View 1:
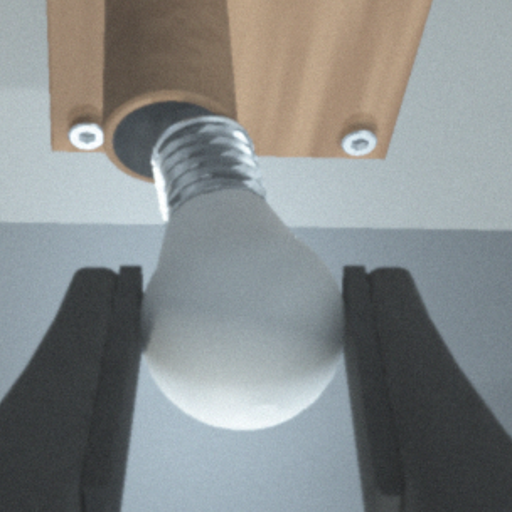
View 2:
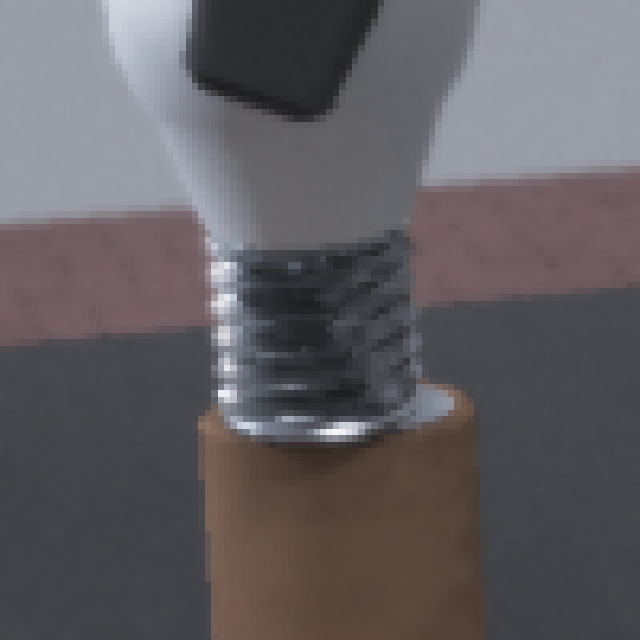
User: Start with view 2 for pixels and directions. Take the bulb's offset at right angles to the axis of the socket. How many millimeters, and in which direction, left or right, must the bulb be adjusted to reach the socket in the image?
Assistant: 0.9 mm, right

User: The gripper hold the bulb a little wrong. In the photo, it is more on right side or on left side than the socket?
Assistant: Left side

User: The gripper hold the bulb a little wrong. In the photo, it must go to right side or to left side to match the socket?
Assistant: Right side

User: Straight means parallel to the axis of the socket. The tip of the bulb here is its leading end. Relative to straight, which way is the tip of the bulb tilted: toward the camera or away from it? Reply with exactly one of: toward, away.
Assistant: away

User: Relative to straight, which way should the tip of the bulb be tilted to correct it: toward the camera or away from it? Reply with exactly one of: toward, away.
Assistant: toward

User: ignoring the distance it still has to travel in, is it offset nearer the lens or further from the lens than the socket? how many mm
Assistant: nearer the lens, 3.5 mm
